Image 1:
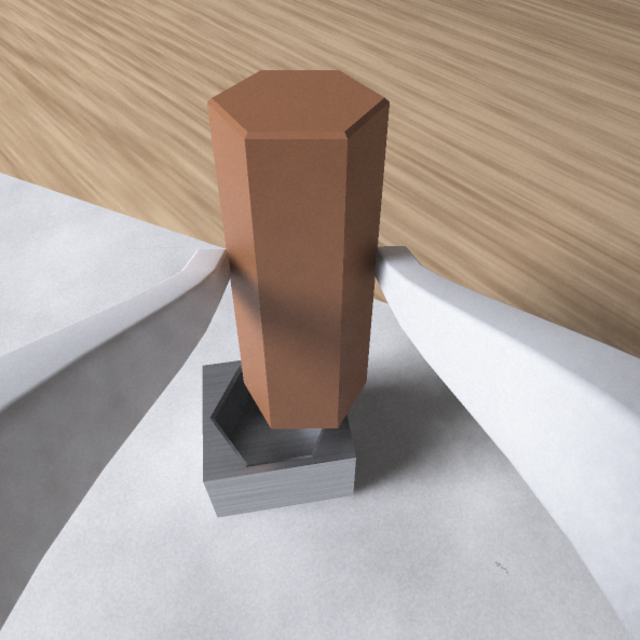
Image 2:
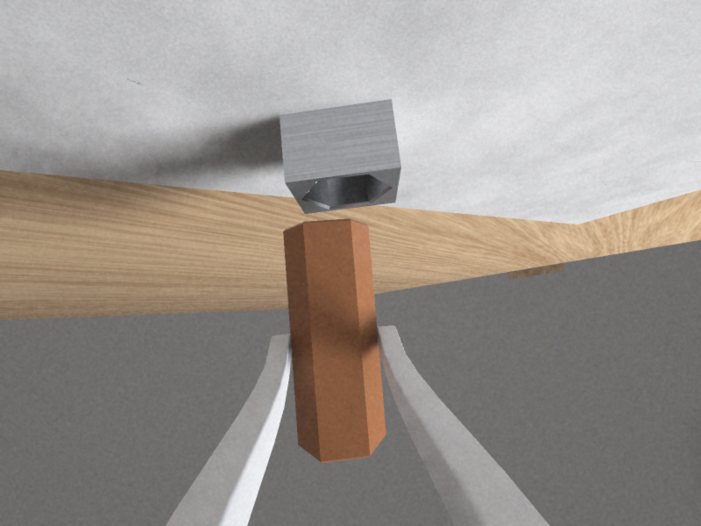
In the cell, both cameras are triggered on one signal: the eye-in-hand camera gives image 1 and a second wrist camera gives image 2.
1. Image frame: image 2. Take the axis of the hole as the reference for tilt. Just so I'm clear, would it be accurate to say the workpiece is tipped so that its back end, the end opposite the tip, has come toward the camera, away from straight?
No
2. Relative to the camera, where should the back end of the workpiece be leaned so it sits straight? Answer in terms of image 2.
Toward the camera
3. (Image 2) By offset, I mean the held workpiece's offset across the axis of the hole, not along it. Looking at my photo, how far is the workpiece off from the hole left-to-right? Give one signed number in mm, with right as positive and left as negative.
-9.2 mm
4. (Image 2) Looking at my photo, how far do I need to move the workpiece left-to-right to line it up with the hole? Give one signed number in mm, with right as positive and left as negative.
+9.2 mm
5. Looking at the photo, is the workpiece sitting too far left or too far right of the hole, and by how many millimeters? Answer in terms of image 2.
Too far left, 9.2 mm
